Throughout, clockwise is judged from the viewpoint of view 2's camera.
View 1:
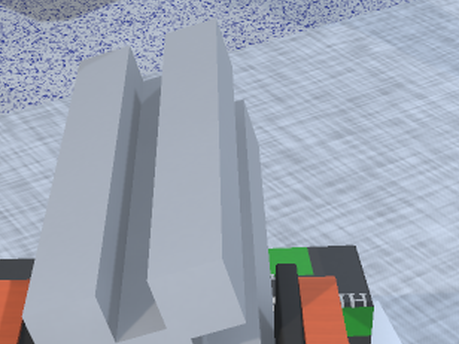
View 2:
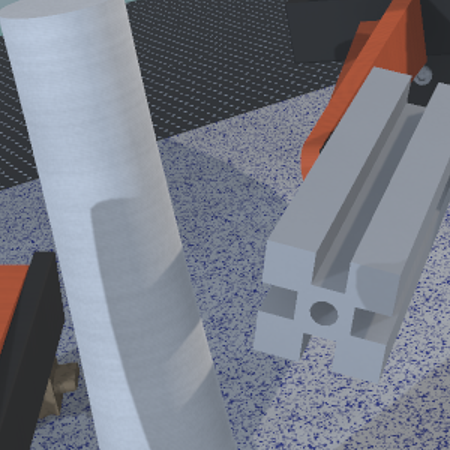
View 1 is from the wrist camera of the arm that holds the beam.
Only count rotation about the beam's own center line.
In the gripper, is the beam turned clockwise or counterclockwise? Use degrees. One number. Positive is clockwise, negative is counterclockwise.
18
